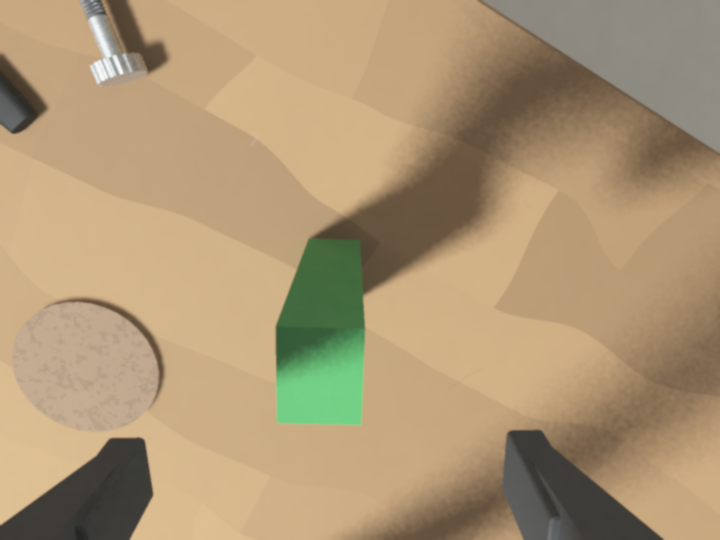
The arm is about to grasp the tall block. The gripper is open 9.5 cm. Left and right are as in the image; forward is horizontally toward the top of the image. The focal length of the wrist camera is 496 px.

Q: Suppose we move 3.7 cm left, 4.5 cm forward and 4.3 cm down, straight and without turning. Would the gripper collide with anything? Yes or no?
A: No
